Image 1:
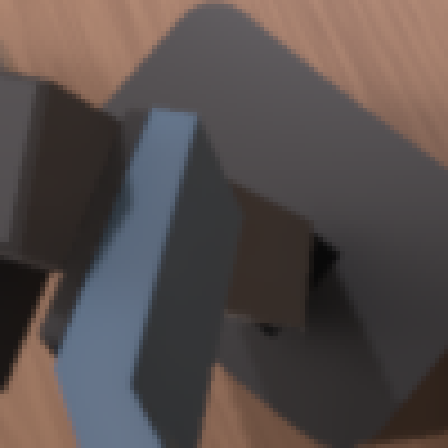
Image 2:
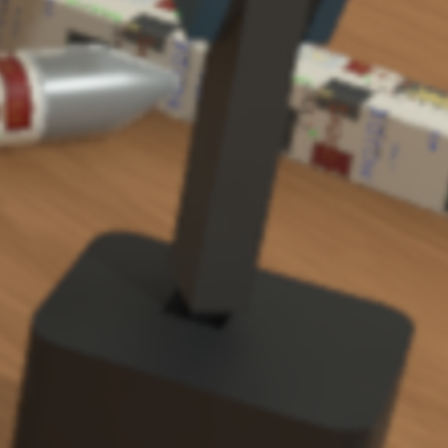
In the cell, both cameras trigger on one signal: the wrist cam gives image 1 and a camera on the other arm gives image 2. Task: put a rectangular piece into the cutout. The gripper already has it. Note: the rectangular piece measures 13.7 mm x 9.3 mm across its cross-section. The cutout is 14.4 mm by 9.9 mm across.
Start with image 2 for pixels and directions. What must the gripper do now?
Roll the rectangular piece 33° clockwise, as seen from its tail end. Then slide it straight in.

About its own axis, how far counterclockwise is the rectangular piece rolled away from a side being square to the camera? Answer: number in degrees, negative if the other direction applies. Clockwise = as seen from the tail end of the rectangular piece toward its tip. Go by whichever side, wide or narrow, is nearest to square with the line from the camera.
22
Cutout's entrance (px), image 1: [276, 271]
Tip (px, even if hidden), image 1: [272, 270]
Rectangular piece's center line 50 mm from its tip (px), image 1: [92, 203]
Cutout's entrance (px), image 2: [205, 300]
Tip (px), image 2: [206, 290]
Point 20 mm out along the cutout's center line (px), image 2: [227, 184]
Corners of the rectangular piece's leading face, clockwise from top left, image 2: [172, 270], [220, 269], [242, 312], [193, 312]
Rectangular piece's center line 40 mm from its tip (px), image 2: [251, 51]
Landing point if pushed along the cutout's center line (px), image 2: [205, 300]
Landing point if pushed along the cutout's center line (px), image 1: [276, 271]
